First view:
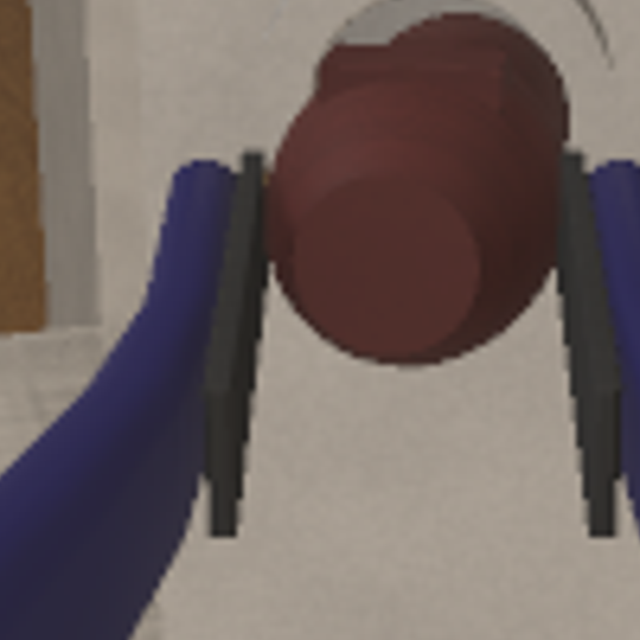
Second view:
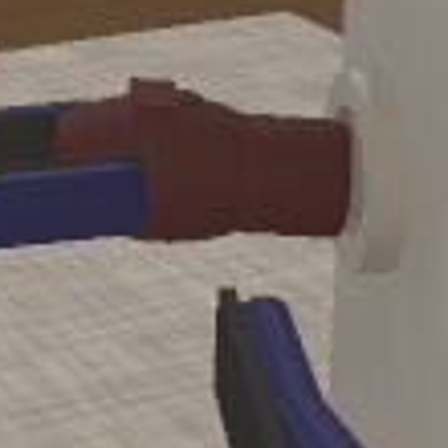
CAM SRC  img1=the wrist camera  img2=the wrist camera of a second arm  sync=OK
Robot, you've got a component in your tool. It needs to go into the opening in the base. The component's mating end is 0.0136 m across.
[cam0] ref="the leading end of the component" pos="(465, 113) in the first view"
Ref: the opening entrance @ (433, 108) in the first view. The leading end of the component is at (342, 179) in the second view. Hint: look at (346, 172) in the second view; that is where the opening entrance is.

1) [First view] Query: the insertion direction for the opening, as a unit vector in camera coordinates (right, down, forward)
[0.04, -0.38, 0.93]
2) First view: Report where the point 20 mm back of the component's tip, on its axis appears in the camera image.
(420, 199)
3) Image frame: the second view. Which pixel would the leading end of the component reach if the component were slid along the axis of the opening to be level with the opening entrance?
(350, 179)
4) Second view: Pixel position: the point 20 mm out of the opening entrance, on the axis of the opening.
(175, 180)
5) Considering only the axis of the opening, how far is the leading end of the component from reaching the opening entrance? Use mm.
1.0 mm
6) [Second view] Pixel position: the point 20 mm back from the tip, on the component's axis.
(168, 167)
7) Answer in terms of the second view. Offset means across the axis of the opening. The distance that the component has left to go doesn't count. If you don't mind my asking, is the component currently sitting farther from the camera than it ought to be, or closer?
closer
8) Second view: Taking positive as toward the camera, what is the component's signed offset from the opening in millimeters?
+2.0 mm
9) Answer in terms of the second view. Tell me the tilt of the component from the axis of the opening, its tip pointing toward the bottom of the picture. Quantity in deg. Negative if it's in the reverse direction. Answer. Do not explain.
+6.4
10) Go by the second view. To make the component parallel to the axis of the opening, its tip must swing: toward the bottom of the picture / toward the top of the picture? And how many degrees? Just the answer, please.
Up, 6.4°
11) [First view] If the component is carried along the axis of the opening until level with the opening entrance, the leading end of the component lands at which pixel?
(466, 108)
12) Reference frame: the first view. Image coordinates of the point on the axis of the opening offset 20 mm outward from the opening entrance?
(420, 220)
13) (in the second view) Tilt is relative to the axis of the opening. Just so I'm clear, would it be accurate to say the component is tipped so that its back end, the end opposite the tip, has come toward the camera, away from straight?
No
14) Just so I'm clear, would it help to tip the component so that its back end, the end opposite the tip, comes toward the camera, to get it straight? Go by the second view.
Yes
